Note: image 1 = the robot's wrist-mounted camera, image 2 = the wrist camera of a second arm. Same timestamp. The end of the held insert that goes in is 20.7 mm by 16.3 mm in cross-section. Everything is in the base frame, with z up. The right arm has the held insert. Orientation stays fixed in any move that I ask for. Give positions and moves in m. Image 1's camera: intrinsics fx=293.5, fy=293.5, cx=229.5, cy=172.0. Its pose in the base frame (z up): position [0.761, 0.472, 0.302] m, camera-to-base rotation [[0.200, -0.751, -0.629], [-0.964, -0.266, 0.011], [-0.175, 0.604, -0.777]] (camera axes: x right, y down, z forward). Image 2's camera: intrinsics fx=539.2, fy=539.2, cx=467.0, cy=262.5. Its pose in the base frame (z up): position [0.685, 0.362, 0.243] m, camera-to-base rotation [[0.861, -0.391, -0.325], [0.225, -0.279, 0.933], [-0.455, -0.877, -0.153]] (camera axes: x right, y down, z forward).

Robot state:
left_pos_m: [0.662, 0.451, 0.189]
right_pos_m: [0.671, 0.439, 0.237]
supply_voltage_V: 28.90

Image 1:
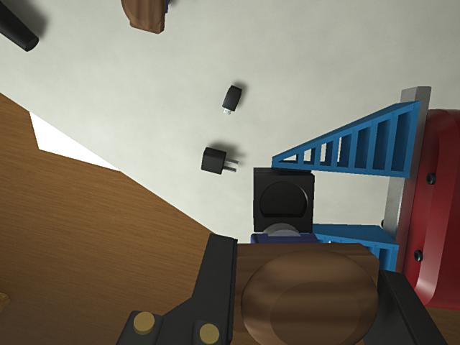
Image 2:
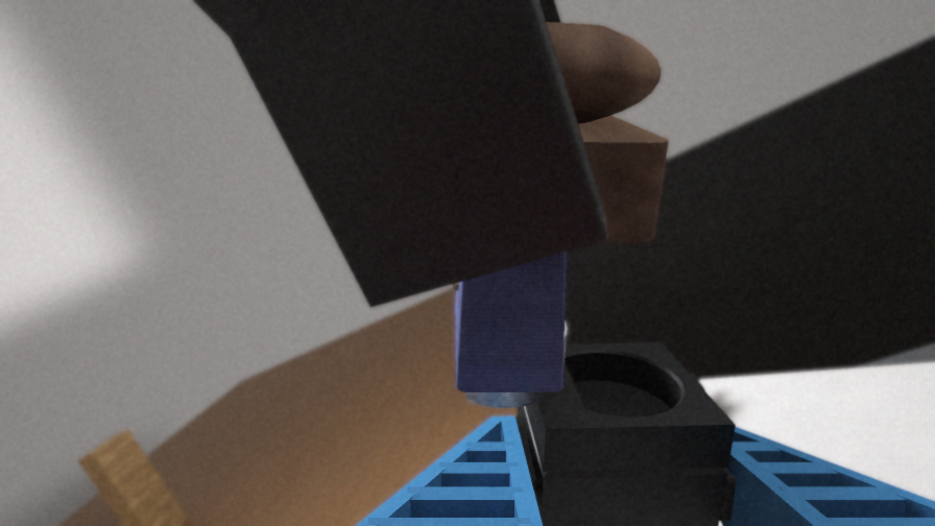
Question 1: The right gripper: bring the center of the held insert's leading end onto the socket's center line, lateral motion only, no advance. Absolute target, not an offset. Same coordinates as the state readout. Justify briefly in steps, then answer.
Now at [0.671, 0.439, 0.237]
Move by [0.016, 0.004, -0.009]
x: 0.671 + 0.016 = 0.687
y: 0.439 + 0.004 = 0.443
z: 0.237 - 0.009 = 0.228
So: [0.687, 0.443, 0.228]
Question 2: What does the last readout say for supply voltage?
28.90 V
